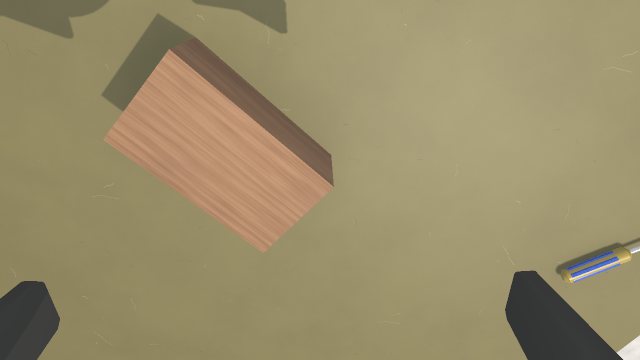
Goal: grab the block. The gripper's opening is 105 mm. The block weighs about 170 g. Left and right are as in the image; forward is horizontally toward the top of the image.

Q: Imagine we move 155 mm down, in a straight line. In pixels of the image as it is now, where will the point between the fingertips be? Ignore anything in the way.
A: (302, 106)

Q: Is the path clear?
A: No
